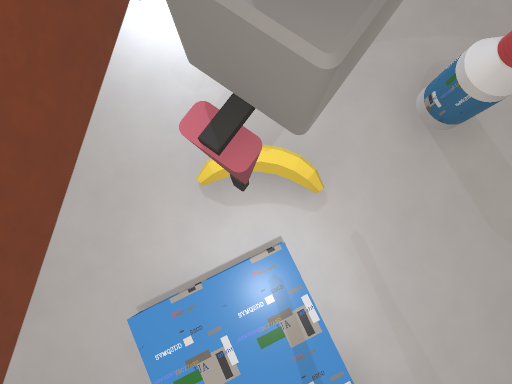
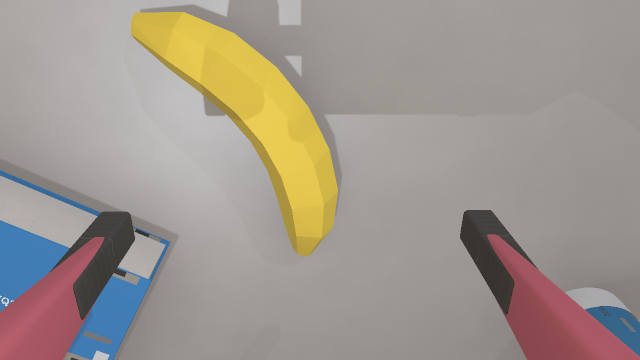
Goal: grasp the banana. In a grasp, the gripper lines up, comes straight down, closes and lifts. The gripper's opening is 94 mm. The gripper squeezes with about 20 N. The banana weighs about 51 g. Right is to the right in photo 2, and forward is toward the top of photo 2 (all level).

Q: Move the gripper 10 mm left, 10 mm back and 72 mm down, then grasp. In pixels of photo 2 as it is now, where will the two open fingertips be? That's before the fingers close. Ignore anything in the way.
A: [172, 164] and [385, 163]

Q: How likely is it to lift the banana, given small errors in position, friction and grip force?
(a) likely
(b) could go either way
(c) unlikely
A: a

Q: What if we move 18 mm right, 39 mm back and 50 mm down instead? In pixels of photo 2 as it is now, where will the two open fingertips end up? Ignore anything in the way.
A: [234, 246] and [455, 244]
